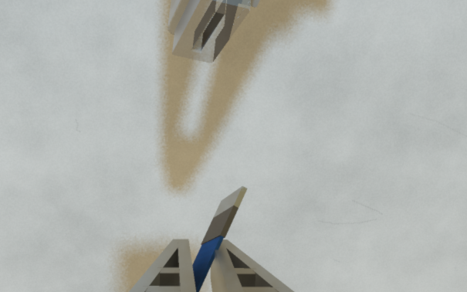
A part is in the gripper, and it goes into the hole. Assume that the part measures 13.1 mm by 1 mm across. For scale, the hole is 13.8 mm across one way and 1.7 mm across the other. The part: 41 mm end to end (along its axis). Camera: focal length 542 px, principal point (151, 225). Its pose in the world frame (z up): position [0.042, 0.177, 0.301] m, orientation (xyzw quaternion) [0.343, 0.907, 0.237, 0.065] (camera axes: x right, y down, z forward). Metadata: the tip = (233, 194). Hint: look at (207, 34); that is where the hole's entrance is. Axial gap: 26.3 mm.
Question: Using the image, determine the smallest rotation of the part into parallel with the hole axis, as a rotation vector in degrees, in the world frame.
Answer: [-10, -6, 15]
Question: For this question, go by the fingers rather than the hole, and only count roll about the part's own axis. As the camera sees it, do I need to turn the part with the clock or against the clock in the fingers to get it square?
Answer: against
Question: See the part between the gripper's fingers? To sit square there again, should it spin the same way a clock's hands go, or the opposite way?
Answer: It should spin the opposite way to a clock's hands, by 13°.
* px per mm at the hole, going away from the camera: 2.9
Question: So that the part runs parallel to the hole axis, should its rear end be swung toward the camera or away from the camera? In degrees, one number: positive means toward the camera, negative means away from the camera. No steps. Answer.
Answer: -6
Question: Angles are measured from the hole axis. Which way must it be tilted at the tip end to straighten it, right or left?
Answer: left
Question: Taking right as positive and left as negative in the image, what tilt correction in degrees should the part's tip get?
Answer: -18°
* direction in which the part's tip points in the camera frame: [0.43, -0.88, 0.22]
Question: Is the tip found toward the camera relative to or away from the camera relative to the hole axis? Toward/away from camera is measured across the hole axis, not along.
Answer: away
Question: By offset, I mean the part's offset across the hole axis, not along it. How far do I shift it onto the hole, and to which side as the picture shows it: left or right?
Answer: 7.9 mm to the left
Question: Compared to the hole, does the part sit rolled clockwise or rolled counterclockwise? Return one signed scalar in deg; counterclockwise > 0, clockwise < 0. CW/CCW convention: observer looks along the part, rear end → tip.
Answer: +2
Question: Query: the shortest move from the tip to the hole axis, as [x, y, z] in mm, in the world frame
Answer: [2.1, -11.5, 7.2]
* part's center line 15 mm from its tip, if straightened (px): (225, 273)
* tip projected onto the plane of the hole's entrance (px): (246, 66)
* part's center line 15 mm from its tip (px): (201, 265)
